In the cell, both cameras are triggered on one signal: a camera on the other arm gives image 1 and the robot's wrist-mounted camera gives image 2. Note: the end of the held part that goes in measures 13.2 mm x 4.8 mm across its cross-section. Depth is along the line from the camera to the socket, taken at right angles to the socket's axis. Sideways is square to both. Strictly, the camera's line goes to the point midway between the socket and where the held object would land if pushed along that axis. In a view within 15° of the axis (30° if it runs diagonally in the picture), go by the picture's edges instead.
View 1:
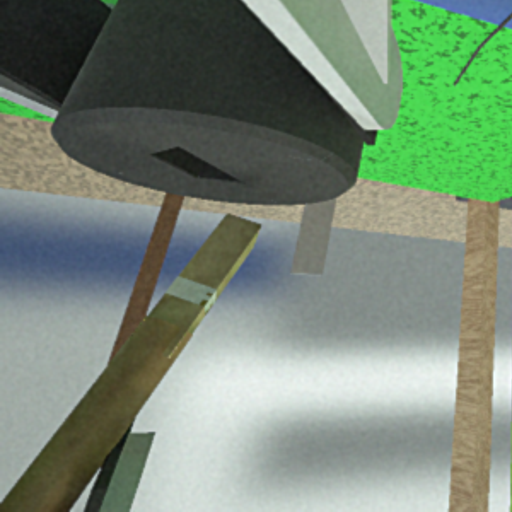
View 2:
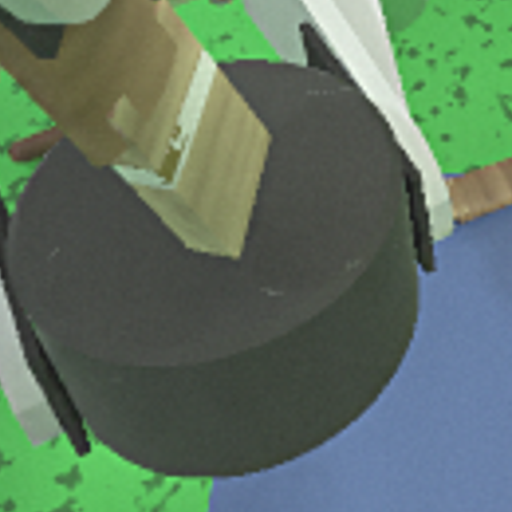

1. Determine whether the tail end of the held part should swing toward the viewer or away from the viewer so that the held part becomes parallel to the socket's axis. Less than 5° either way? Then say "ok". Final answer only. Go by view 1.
ok
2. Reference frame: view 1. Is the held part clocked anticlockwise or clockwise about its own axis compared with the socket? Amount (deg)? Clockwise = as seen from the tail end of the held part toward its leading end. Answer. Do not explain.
32° clockwise
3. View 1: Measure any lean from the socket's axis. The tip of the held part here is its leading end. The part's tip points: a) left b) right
b
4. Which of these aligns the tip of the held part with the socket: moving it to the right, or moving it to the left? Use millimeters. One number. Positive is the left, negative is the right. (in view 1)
7.6
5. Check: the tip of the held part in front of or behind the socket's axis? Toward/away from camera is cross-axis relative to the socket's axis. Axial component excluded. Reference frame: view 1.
behind
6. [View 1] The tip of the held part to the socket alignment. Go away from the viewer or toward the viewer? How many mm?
7.0 mm toward
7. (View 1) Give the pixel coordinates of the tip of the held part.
[243, 227]
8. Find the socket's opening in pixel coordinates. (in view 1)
[195, 167]
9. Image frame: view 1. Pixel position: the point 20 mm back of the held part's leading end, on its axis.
[130, 380]
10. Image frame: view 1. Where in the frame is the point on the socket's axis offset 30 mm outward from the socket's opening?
[94, 448]
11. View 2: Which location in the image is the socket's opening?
[180, 177]
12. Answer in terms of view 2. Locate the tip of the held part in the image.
[230, 203]
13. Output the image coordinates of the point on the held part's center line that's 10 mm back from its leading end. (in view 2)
[163, 123]
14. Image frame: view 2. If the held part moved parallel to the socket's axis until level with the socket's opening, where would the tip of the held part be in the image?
[243, 243]
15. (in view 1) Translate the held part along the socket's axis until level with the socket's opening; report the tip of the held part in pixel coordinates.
[253, 190]
